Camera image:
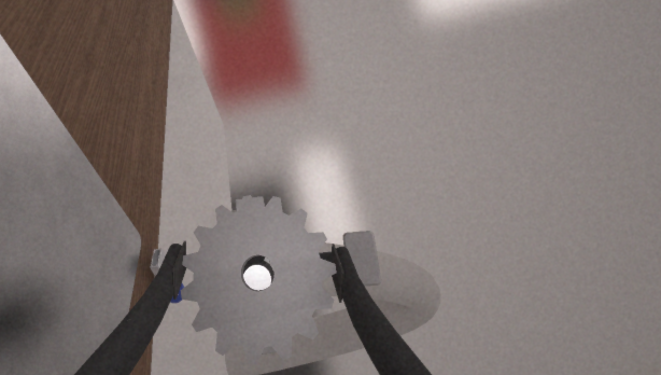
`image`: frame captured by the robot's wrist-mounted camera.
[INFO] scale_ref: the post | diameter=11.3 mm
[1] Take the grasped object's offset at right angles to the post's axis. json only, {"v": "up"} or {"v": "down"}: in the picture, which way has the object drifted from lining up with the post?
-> {"v": "up"}
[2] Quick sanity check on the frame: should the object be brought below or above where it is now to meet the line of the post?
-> Below
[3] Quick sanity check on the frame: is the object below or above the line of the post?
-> Above
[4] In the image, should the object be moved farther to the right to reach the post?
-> No
